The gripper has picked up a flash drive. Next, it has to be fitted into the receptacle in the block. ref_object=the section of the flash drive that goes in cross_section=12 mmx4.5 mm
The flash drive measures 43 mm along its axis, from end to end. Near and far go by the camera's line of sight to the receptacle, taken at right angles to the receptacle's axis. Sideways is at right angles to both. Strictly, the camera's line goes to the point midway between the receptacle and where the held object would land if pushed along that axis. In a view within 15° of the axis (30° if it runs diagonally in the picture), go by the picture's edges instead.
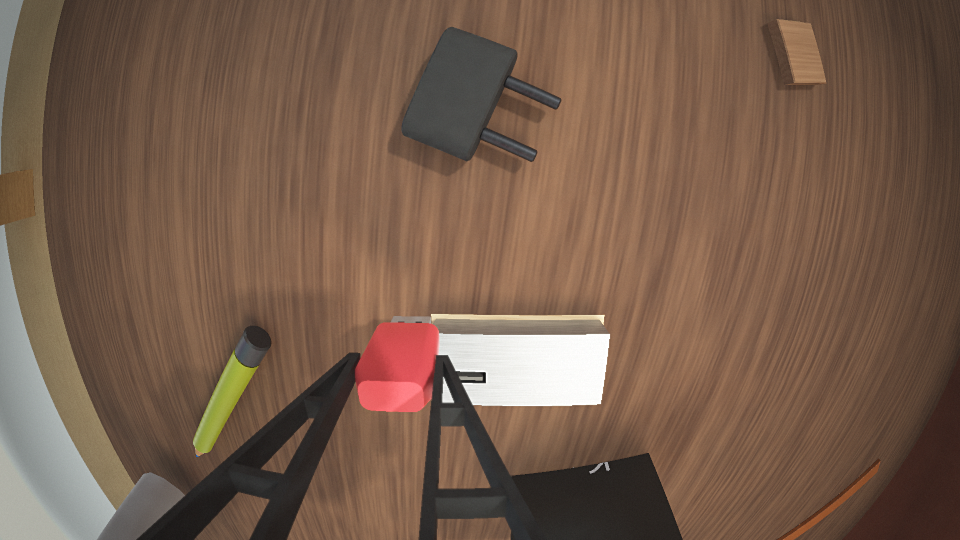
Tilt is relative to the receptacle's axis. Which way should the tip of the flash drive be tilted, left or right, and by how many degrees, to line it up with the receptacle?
Right, 8 degrees
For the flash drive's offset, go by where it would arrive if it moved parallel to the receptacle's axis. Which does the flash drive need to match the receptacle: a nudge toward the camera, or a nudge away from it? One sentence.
It needs a nudge away from the camera.
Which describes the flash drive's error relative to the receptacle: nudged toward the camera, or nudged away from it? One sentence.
It's nudged toward the camera.
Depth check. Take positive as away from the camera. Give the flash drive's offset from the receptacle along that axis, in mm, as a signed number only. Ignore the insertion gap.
-15.9
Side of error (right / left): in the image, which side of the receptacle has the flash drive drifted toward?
Left
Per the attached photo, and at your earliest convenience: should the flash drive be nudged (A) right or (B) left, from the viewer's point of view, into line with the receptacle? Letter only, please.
A
